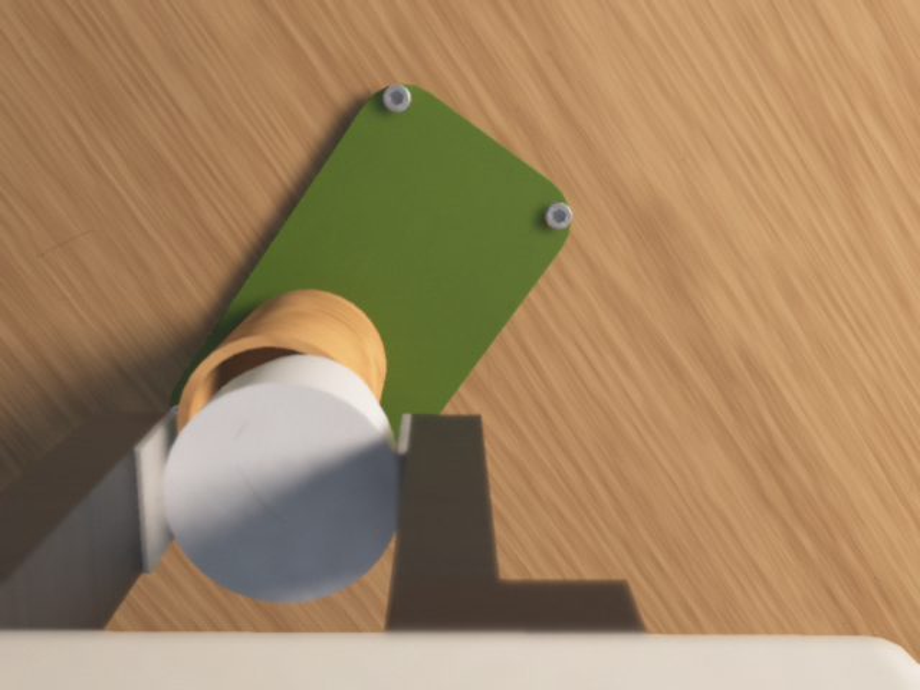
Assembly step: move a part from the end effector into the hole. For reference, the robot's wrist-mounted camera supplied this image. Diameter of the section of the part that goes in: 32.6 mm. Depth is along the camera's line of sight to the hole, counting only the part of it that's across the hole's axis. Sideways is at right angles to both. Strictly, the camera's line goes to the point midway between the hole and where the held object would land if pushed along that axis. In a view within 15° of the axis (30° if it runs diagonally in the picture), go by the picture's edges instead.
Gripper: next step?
Swing the part's back end 2° to the left, pivoting on its leading end. Move the part 5 mm to the left and 9 mm away from the viewer. Then guide it straight in.
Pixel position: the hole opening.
(273, 429)
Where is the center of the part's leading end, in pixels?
(304, 430)
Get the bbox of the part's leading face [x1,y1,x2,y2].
[226, 355, 382, 502]
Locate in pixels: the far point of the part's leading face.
(271, 495)
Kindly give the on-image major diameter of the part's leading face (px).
157 px
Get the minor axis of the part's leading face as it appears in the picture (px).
146 px
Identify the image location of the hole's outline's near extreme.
(310, 356)
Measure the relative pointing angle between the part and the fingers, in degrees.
2°
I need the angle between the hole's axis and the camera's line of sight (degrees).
21°
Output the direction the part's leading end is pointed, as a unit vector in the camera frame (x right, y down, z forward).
[-0.04, -0.25, 0.97]
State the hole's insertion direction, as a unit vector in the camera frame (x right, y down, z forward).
[-0.01, -0.23, 0.97]
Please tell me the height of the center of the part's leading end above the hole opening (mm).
19 mm
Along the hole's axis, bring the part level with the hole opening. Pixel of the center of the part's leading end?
(318, 399)
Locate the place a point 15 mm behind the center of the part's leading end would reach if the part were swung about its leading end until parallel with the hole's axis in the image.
(291, 459)
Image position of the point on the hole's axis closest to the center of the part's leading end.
(254, 462)
